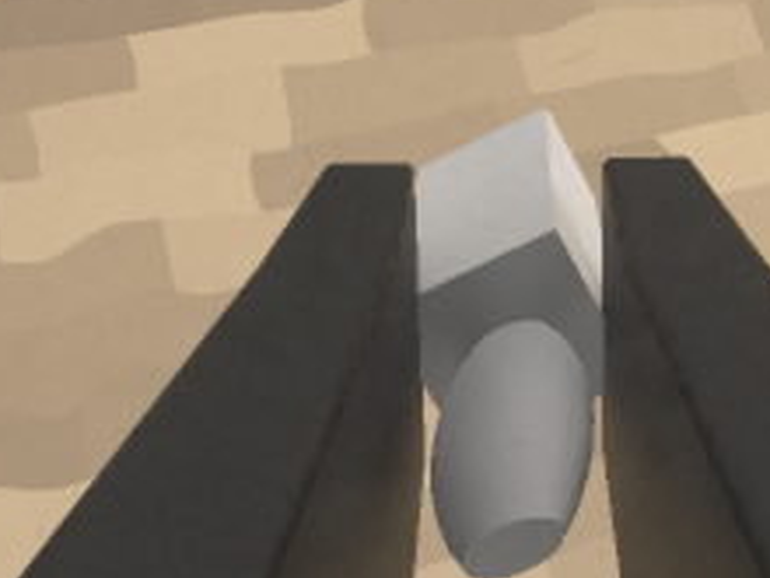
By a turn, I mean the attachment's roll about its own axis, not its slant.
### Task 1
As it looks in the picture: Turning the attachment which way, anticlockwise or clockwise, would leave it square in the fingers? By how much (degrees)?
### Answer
26° clockwise
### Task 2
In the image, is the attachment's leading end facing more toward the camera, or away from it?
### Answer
away
